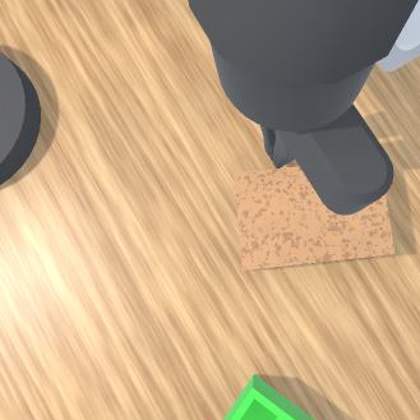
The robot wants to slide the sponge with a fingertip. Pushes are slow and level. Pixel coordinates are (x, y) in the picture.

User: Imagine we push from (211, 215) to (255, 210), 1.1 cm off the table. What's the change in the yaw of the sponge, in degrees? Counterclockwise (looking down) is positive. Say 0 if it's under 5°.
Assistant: 0
